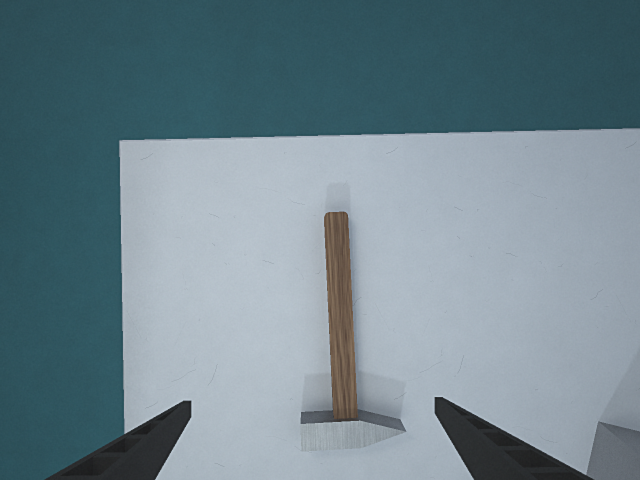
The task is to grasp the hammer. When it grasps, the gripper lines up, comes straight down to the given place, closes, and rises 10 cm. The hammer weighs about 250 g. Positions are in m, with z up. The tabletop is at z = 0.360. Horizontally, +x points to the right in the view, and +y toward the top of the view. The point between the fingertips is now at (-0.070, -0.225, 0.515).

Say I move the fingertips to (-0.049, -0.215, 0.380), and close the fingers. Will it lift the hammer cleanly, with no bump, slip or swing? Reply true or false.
false
